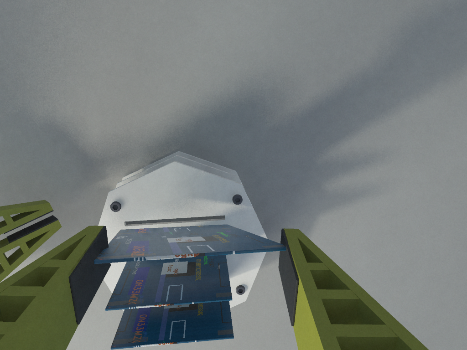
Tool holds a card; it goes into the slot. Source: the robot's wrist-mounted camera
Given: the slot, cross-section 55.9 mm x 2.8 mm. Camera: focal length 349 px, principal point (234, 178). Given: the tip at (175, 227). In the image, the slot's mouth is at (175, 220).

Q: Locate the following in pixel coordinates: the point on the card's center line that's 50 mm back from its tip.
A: (185, 239)
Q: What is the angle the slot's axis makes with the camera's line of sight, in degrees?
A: 21°
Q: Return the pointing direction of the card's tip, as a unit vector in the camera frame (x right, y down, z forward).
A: [-0.24, 0.05, 0.97]
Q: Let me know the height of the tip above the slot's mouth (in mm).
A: 16.0 mm
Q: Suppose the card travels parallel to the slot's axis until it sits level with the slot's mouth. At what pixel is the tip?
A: (177, 217)
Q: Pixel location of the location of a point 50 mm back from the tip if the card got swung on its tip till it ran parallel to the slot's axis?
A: (165, 276)
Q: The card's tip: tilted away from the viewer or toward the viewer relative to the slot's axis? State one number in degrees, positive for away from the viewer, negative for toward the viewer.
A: 18
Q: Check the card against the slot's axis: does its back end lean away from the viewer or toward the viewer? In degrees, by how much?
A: toward, 18°
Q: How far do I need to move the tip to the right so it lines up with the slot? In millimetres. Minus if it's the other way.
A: -0.9
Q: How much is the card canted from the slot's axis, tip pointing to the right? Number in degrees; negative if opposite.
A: -5
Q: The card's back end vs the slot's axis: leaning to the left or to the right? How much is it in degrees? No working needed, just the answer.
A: right, 5°
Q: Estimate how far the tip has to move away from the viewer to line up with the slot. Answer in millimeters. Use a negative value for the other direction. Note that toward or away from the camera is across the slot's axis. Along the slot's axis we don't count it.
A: 2.4
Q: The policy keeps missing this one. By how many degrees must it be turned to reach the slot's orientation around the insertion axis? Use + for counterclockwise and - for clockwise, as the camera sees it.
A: 3°
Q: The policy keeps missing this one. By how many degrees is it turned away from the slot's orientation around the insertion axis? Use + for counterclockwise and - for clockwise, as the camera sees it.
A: -3°
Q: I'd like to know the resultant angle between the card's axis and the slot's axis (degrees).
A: 18°
